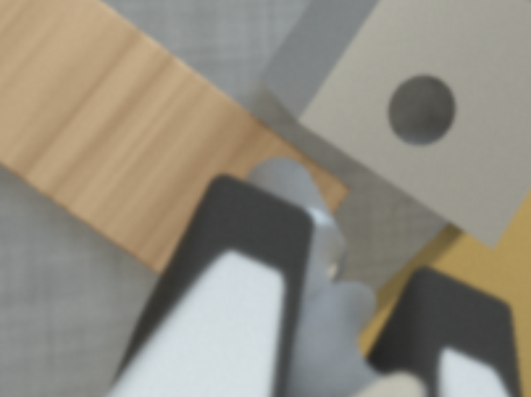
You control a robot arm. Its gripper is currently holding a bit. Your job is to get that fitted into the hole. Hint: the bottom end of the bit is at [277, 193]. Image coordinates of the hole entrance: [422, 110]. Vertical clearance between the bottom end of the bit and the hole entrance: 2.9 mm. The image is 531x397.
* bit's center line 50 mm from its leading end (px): [298, 261]
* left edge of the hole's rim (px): [387, 112]
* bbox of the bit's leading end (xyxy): [247, 163, 306, 224]
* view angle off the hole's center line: 20°
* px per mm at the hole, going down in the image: 6.3
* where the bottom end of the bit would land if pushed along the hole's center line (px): [274, 188]
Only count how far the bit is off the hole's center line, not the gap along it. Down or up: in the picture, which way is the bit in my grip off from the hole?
down
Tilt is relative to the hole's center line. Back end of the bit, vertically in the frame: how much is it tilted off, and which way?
7°, up
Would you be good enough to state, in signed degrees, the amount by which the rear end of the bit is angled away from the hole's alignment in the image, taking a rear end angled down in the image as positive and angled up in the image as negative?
-7°
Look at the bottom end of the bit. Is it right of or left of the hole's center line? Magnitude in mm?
left, 23.5 mm
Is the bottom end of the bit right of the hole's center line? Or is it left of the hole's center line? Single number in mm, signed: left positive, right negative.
+23.5
